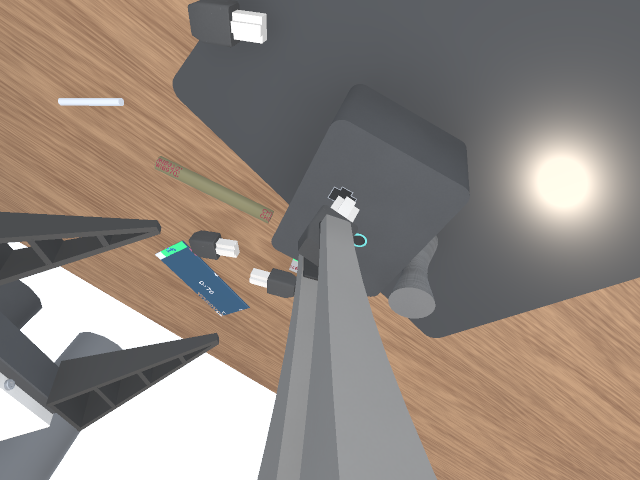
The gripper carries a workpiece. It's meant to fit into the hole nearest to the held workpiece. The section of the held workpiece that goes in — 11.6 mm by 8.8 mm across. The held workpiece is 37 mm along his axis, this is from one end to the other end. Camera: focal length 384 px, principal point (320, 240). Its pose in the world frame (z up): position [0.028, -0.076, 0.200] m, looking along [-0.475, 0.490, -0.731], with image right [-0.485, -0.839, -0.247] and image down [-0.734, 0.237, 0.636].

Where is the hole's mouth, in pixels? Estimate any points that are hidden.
(342, 198)
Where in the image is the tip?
(345, 207)
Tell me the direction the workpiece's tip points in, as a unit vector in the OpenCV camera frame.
[0.36, -0.57, 0.74]
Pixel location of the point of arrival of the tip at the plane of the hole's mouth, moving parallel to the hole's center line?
(351, 192)
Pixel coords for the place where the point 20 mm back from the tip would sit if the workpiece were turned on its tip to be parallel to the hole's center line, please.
(336, 234)
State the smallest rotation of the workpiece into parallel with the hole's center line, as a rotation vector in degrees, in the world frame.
[5, -6, 0]
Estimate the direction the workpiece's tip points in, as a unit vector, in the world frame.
[-0.11, -0.08, -0.99]
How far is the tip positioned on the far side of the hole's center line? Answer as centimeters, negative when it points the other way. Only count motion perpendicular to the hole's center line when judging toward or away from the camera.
-0.5
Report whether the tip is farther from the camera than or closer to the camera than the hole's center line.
Closer
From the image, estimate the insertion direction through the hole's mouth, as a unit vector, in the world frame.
[0.00, 0.00, -1.00]
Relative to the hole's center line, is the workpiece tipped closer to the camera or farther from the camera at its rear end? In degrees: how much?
1 deg closer
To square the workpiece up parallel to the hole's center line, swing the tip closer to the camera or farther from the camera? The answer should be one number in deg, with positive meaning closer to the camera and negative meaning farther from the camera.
+1
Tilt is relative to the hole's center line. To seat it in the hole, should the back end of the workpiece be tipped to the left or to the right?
right
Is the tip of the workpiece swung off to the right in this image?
Yes.
